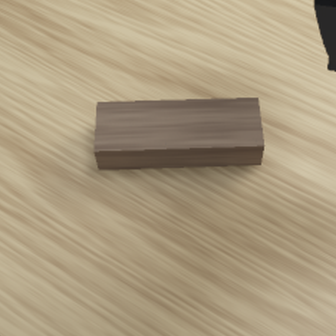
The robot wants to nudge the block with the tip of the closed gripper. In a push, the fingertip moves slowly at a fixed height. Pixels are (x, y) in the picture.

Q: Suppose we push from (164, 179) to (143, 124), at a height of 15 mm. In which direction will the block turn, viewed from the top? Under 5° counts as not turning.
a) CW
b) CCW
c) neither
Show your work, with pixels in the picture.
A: In the picture, it goes mostly up.
The center of mass is at (179, 133). Projected to the push's height, it's at (179, 128).
The push's line passes left of the center of mass.
Pushing up, left of the center of mass, turns it clockwise.
Answer: a
